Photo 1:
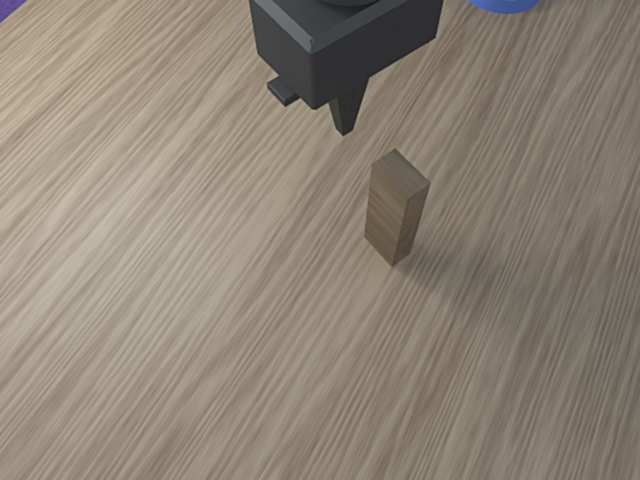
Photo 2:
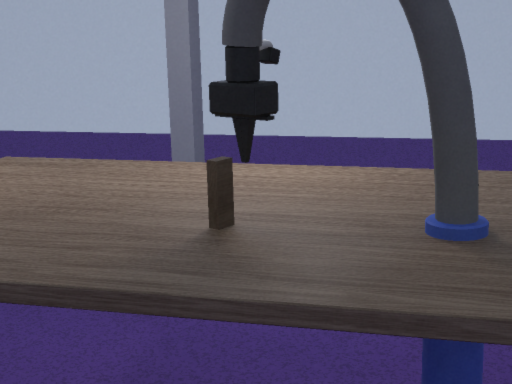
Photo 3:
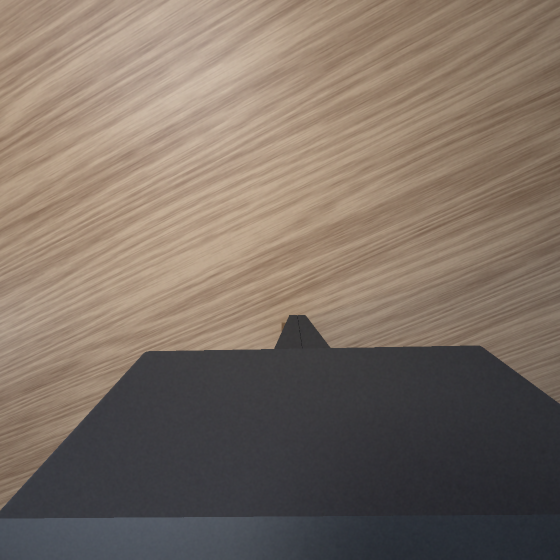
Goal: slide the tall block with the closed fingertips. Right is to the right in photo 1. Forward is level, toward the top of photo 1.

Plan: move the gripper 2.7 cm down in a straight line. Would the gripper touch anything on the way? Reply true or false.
false
